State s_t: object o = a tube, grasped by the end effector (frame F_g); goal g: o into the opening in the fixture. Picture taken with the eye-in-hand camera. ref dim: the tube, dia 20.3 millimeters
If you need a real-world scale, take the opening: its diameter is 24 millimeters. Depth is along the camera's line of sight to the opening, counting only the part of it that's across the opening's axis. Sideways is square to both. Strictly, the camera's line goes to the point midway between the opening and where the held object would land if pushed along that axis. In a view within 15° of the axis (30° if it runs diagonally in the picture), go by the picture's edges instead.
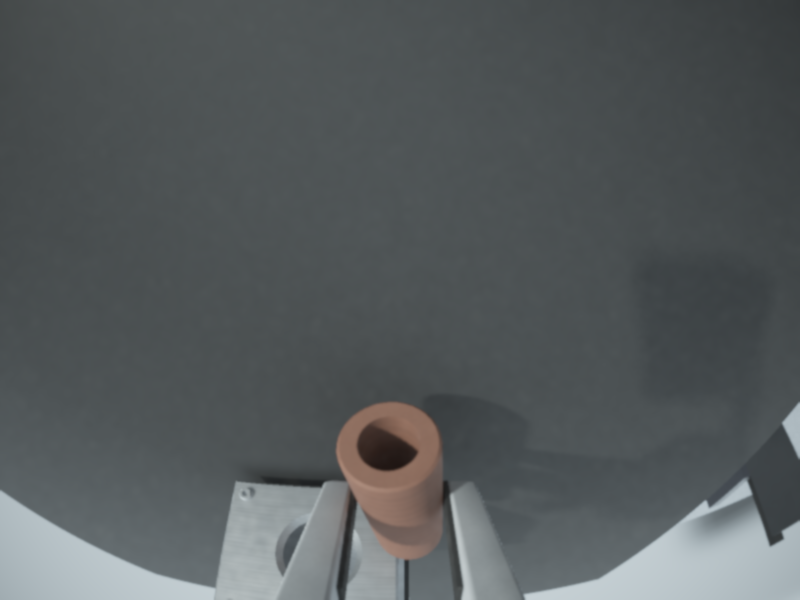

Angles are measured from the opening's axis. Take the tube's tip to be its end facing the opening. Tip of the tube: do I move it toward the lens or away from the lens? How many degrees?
Away from the lens, 3°

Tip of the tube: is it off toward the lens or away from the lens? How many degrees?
Toward the lens, 3°

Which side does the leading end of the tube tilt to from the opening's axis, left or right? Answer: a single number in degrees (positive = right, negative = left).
+1
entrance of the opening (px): [317, 552]
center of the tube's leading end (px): [409, 528]
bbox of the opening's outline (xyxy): [281, 518, 355, 588]
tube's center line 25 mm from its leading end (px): [402, 500]
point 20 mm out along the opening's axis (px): [301, 536]
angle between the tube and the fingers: 65°
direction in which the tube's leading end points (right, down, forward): [0.09, 0.76, 0.64]
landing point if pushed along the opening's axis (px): [409, 531]
